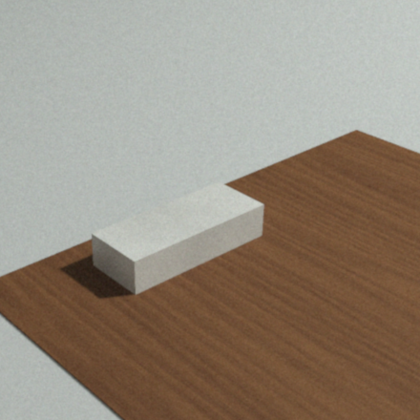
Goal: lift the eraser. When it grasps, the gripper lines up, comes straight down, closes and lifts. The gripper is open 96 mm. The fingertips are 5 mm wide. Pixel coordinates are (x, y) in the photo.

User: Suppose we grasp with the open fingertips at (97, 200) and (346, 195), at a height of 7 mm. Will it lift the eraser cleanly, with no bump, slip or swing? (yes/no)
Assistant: no
